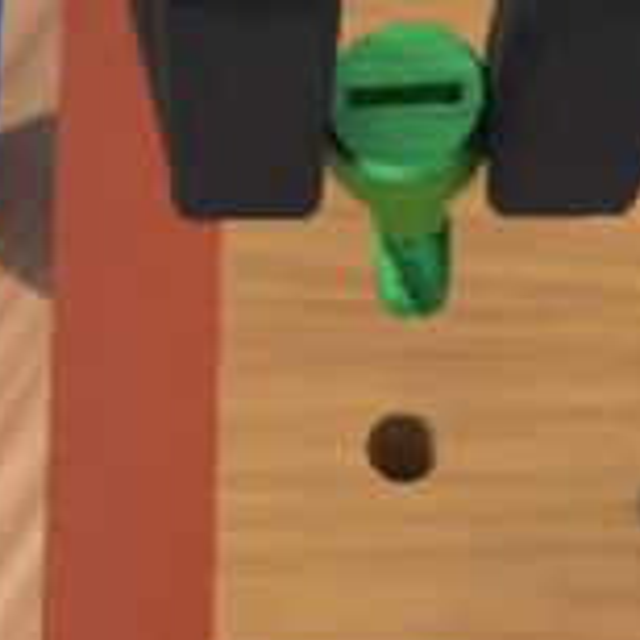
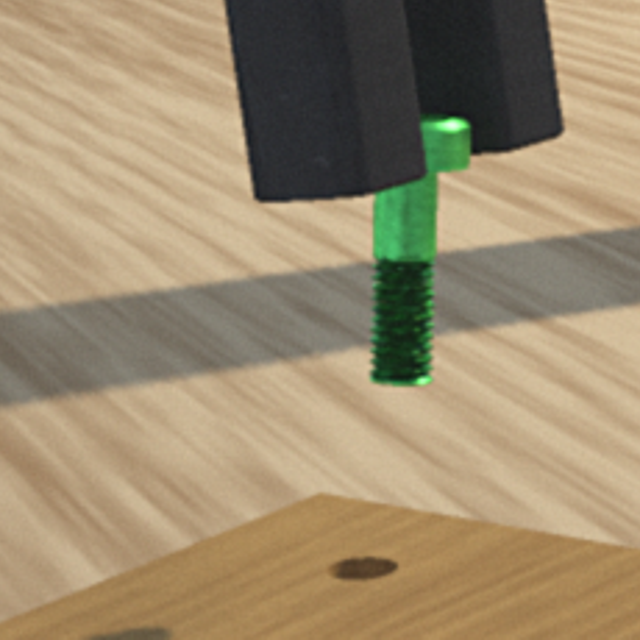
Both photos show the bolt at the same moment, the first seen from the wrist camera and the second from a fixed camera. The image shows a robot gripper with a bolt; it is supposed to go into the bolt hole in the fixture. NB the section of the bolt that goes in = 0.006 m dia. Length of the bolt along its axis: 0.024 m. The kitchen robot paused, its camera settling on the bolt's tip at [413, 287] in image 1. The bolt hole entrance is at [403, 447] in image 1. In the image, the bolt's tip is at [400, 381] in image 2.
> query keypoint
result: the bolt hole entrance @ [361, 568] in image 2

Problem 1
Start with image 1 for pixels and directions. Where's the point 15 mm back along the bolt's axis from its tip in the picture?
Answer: [408, 176]
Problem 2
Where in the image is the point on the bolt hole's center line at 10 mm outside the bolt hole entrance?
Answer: [414, 395]
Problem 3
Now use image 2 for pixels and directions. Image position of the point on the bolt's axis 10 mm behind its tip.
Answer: [403, 271]
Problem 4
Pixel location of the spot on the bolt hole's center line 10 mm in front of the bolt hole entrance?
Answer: [356, 463]
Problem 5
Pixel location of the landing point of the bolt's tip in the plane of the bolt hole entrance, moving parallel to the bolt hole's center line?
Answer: [410, 574]
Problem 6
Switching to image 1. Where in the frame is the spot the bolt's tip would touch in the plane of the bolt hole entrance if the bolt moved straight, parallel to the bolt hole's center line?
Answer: [394, 394]
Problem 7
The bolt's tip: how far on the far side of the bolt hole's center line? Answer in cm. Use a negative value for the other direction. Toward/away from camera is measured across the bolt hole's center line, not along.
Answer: 0.5
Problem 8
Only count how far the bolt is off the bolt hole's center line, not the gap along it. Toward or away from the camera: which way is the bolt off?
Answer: Away from the camera
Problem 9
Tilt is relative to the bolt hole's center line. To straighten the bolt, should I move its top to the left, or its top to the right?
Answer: Top to the right
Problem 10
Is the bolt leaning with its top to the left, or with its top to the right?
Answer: Top to the left
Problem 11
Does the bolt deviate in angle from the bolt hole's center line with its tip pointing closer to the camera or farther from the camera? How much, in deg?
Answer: 1° farther
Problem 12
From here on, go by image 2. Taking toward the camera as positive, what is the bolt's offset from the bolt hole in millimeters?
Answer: 3 mm
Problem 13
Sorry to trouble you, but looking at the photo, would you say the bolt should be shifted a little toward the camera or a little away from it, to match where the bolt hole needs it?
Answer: away
